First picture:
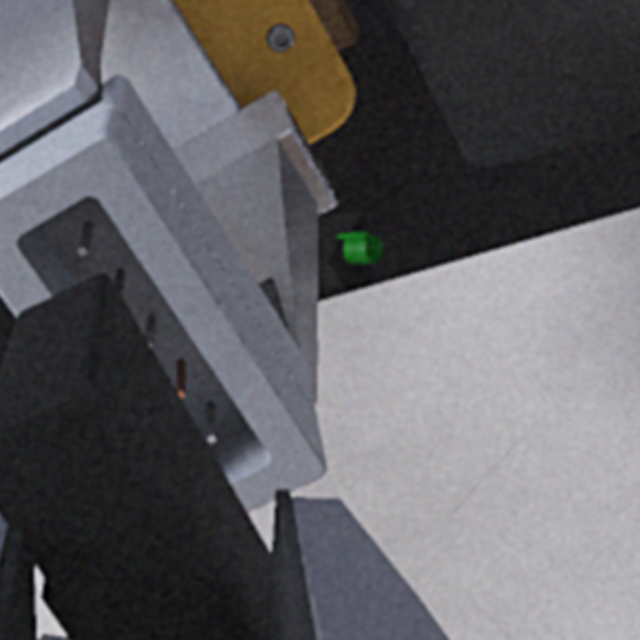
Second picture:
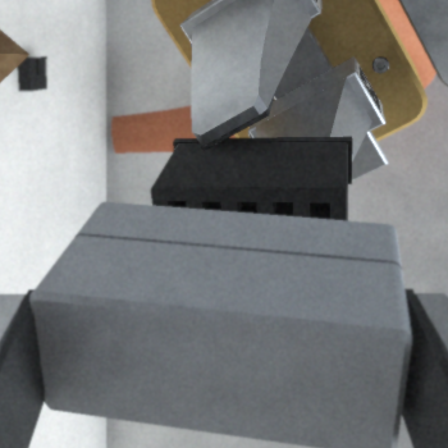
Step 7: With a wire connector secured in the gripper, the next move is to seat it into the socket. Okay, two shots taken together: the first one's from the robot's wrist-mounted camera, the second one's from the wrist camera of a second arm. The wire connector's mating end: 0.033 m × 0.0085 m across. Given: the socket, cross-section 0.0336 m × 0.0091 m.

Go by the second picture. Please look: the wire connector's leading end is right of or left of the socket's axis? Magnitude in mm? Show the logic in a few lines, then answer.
Leading end at (247, 210), socket at (240, 265)
Gap along the axis ≈ 16.0 mm
Pushed straight in, it lands at (232, 260)
Its miss has a component of 9.7 px left
Scale that way ≈ 6.92 px/mm
Offset = 9.7 / 6.92 = 1.4 mm
So: 1.4 mm left

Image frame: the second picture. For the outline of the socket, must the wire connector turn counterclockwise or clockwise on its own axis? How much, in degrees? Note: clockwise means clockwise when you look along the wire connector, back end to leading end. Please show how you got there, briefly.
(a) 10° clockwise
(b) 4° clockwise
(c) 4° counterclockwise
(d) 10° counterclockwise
Across its leading end, its midline runs from (152, 209) to (348, 212)
Matched to the socket, that would run from (151, 203) to (348, 218)
So it's rolled about 4° clockwise
So: c

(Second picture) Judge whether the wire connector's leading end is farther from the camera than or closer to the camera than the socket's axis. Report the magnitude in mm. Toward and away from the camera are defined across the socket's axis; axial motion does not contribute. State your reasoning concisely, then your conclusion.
The second picture: leading end at (247, 210), socket at (240, 265)
The first picture: leading end at (156, 450), socket at (148, 355)
Let g be the gap along the axis, d the offset away from the second picture's camera, and s the offset to the right in the second picture
s ≈ -1.4 mm
In the second picture it looks 9.0 mm out along the axis: 0.54 g - 0.84 d - 0.01 s = 9.0
In the first picture it looks 7.9 mm out along the axis: 0.46 g + 0.67 d - 0.58 s = 7.9
Solving: g = 16.0 mm, d = -0.4 mm
So: 0.4 mm closer

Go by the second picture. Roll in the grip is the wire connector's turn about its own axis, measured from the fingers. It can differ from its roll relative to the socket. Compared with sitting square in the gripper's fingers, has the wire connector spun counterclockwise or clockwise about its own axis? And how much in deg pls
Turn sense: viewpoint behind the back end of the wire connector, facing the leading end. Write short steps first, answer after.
Across its leading end, its midline runs from (152, 209) to (348, 212)
Square in the fingers, that would run from (168, 249) to (335, 167)
So it's rolled about 28° counterclockwise
So: 28° counterclockwise

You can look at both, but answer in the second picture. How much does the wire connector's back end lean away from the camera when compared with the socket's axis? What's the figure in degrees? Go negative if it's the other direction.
-1
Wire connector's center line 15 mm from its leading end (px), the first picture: (152, 560)
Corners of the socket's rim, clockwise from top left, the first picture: (11, 240), (93, 191), (274, 462), (197, 501)
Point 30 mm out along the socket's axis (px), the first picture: (133, 543)
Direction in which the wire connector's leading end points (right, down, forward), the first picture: [0.02, -0.39, 0.92]
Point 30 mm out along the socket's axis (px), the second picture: (264, 180)
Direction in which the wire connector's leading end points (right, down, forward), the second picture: [-0.19, 0.41, -0.89]
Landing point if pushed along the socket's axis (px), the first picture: (161, 362)
